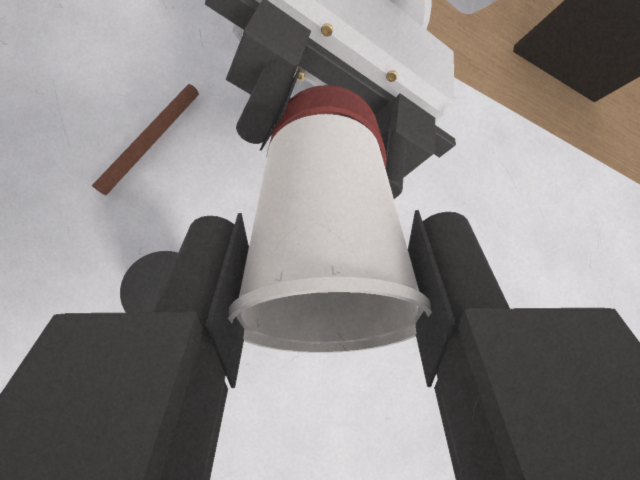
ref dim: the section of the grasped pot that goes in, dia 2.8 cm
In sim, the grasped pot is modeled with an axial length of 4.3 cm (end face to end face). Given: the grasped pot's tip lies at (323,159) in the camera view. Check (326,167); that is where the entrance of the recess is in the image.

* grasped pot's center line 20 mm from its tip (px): (326,225)
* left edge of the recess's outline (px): (270,167)
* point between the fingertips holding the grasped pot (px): (328,246)
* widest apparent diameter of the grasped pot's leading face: 112 px
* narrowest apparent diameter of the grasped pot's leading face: 79 px
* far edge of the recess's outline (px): (326,212)
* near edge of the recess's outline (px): (325,111)
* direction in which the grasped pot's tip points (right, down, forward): [-0.02, -0.86, 0.51]
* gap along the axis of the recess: 30 mm
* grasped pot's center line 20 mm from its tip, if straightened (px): (323,203)
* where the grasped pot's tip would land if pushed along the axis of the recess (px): (323,115)
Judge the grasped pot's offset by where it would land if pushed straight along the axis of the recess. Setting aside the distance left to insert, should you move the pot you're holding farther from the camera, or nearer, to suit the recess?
Farther
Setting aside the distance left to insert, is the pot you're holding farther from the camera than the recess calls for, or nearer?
Nearer
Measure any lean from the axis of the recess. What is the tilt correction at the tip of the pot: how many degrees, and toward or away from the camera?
20° away from the camera
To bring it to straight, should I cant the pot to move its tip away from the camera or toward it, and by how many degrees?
Tip away from the camera, 20°
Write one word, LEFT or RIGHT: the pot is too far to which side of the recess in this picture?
LEFT
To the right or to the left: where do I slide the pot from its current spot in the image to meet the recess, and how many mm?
To the right, 1 mm
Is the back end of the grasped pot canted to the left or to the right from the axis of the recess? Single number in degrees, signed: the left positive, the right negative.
-1
